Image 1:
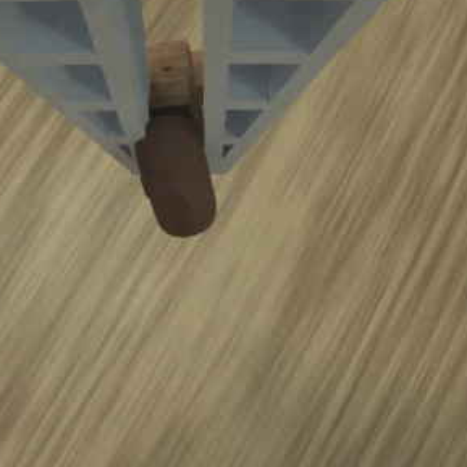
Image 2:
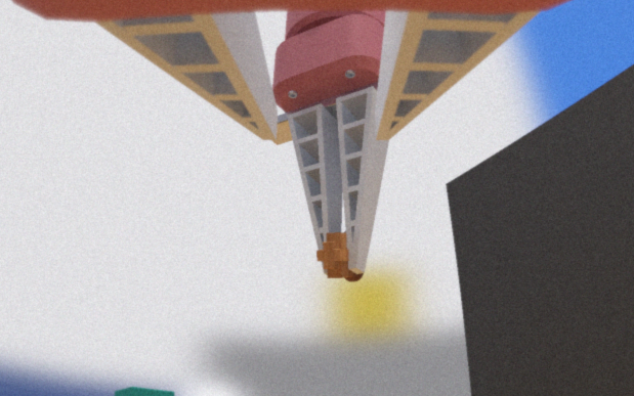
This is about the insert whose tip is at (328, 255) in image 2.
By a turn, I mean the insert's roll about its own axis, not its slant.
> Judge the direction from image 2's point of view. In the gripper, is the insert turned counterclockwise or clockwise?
clockwise
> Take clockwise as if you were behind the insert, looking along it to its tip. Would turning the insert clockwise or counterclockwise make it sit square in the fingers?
clockwise
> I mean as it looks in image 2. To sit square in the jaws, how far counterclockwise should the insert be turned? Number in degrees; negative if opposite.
8
